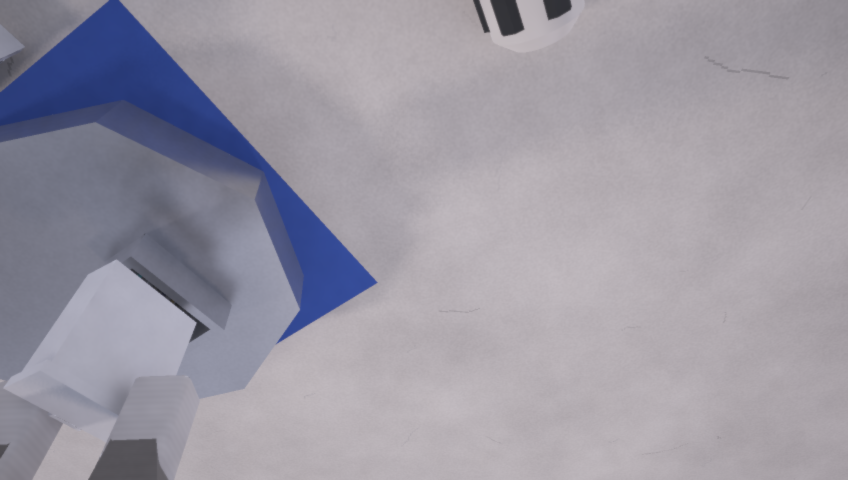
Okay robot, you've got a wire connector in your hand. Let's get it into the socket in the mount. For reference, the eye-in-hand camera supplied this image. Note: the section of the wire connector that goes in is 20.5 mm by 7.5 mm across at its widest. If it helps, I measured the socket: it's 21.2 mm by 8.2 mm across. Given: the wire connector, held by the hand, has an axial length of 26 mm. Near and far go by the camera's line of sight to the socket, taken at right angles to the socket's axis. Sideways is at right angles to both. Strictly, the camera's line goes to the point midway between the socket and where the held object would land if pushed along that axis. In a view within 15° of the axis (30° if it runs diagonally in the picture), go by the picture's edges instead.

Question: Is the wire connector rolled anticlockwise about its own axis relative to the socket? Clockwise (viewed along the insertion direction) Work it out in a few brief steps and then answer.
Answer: Across its leading end, its midline runs from (102,266) to (183,328)
Matched to the socket, that would run from (100,267) to (185,326)
So it's rolled about 4° clockwise
Final answer: no
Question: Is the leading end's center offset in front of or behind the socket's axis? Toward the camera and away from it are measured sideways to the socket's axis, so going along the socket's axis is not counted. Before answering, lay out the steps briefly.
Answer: Leading end at (145,298), socket at (159,309)
Gap along the axis ≈ 4.5 mm
Pushed straight in, it lands at (152,285)
Its miss has a component of 20.9 px toward the viewer
Scale that way ≈ 3.68 px/mm
Offset = 20.9 / 3.68 = 5.7 mm
Final answer: in front
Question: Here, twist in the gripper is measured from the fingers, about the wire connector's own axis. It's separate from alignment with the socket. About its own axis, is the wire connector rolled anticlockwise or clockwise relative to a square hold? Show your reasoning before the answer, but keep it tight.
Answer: Across its leading end, its midline runs from (102,266) to (183,328)
Square in the fingers, that would run from (128,260) to (160,332)
So it's rolled about 30° anticlockwise
Final answer: anticlockwise
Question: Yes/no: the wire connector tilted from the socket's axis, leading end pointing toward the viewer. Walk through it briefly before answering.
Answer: Leading end at (145,298)
20 mm back along its center line: (101,383)
If it were straight, that would be at (105,374)
The difference has a component of 11.0 px away from the viewer
At about 4.19 px/mm, that's 11.0 / 4.19 = 2.6 mm
Its back end leans asin(2.6 / 20) = 7° that way, so its leading end points toward the viewer
Final answer: yes
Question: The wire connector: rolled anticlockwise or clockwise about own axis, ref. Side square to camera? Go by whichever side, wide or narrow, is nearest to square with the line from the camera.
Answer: clockwise
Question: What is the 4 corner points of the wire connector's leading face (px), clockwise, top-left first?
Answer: (88,273), (117,258), (196,321), (170,334)
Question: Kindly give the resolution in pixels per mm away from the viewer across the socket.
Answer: 3.6
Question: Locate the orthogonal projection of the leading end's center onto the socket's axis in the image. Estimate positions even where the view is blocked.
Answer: (152,323)
